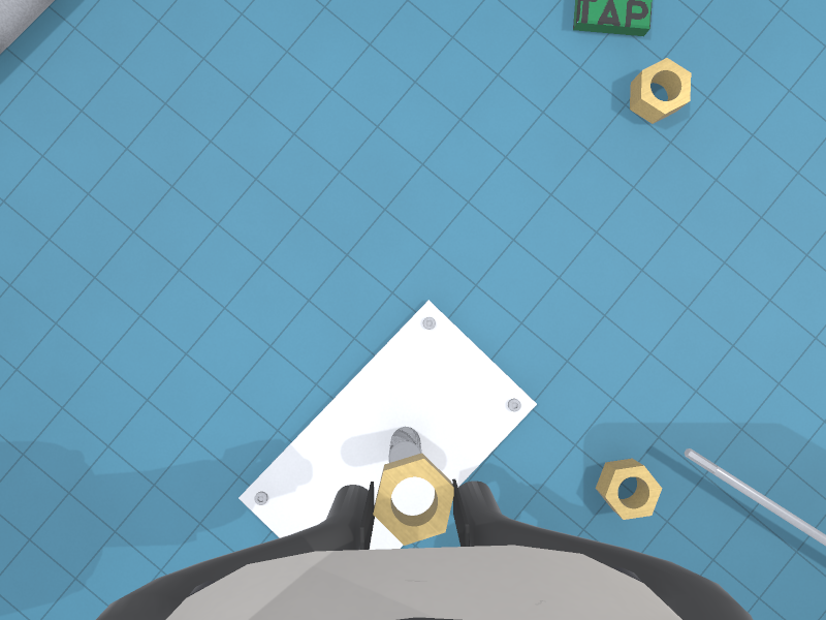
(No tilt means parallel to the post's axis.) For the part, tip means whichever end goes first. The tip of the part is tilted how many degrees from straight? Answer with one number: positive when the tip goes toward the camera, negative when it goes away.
-7°
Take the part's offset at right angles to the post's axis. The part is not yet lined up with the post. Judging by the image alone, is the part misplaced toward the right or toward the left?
Toward the right
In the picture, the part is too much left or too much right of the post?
Too much right
